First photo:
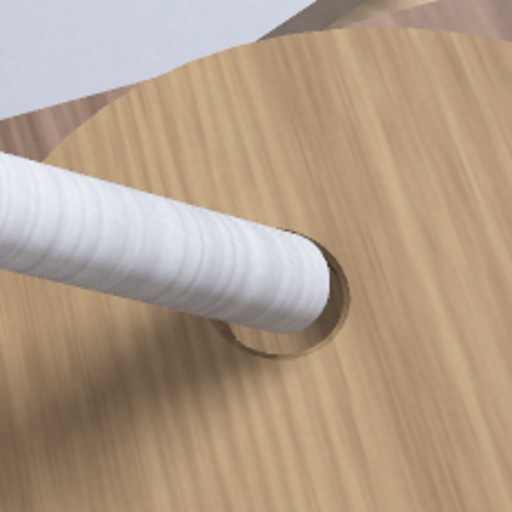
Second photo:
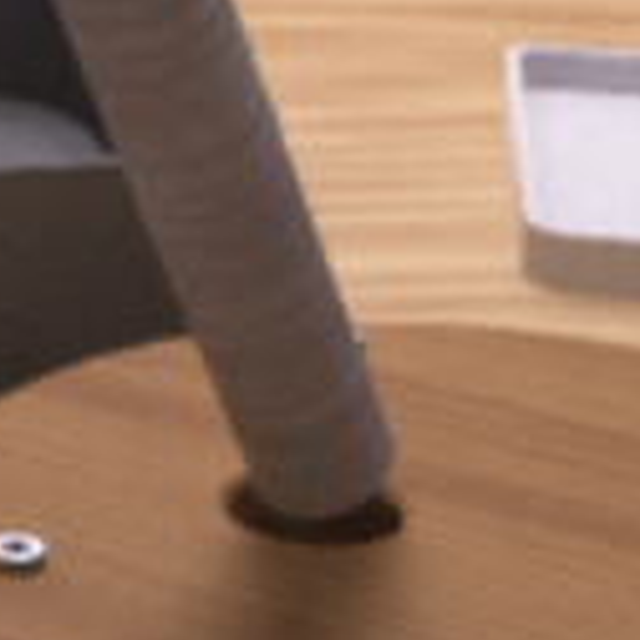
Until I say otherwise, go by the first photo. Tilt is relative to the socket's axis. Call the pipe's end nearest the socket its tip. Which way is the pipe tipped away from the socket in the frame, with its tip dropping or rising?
dropping

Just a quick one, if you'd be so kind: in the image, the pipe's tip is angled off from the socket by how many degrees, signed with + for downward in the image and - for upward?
+5°

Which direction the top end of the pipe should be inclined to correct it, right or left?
It should be inclined to the right.

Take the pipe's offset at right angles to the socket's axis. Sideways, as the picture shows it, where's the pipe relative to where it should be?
Too far right

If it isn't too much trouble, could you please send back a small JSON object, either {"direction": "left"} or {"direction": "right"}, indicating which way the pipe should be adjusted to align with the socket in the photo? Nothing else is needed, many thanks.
{"direction": "left"}

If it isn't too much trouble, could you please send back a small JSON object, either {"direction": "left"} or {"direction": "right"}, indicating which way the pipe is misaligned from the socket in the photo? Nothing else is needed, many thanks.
{"direction": "right"}
